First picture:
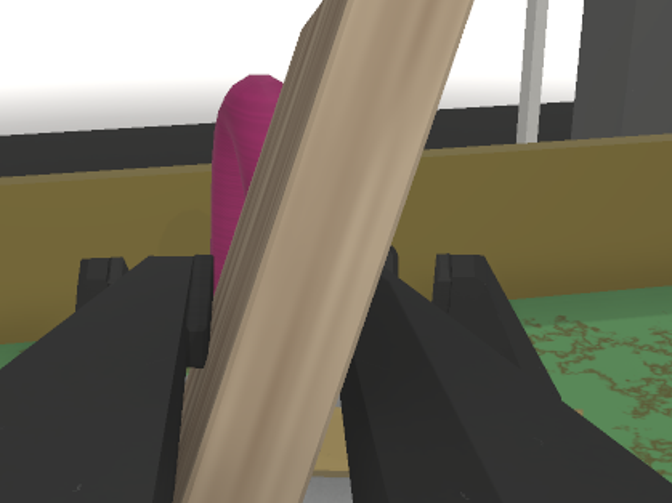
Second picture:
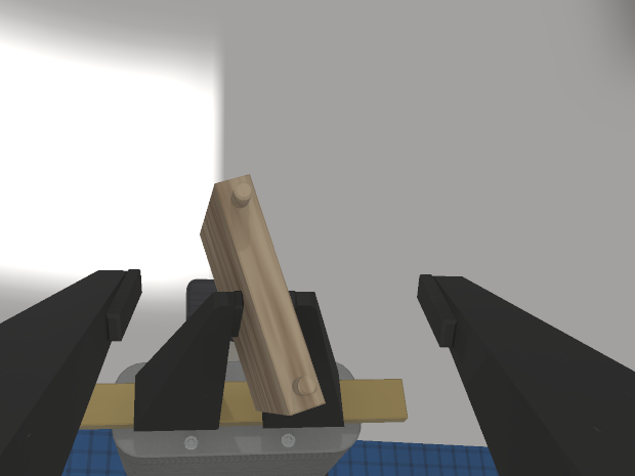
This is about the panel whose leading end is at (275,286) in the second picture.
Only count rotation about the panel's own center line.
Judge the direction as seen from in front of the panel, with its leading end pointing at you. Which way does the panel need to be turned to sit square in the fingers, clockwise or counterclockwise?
Clockwise
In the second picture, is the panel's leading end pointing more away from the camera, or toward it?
Toward
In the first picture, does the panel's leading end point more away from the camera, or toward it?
Away
